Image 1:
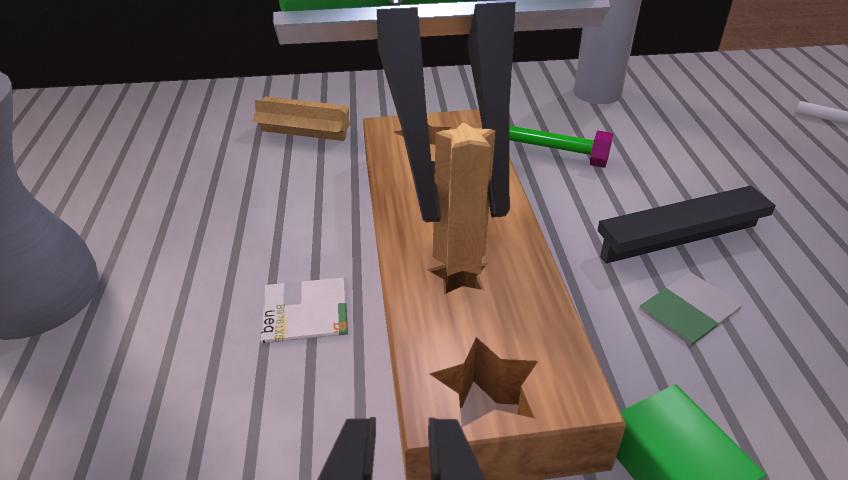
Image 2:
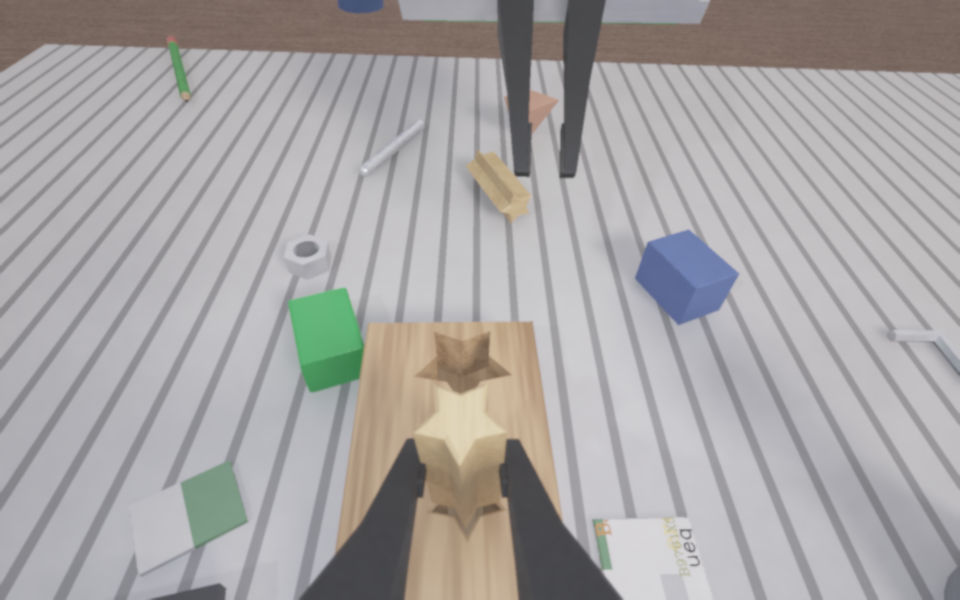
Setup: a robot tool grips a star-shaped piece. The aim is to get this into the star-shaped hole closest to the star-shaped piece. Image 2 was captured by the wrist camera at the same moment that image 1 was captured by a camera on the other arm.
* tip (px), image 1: (460, 263)
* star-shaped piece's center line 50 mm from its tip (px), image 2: (460, 417)
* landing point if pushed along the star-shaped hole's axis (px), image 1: (460, 273)
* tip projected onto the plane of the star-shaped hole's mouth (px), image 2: (465, 498)
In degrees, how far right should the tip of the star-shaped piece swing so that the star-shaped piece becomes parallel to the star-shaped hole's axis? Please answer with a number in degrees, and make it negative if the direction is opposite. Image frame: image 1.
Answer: 1
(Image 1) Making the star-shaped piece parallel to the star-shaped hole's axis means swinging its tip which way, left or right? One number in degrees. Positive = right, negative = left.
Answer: 1
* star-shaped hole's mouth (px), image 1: (459, 273)
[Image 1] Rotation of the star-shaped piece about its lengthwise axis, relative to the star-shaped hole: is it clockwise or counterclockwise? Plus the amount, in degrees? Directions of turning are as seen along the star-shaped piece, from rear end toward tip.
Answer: clockwise, 2 degrees
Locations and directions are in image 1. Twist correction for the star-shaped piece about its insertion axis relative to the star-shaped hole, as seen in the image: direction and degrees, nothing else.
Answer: counterclockwise 2°
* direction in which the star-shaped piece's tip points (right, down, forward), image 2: [0.00, 0.61, 0.79]
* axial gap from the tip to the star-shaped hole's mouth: 5 mm
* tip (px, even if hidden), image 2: (466, 492)
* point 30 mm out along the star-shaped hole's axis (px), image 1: (461, 207)
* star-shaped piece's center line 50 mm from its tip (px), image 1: (467, 134)
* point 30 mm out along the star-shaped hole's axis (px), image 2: (467, 450)
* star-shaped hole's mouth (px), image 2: (466, 498)
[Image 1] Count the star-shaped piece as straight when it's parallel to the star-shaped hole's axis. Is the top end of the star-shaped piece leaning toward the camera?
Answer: No
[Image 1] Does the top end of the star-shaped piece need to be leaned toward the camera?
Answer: Yes
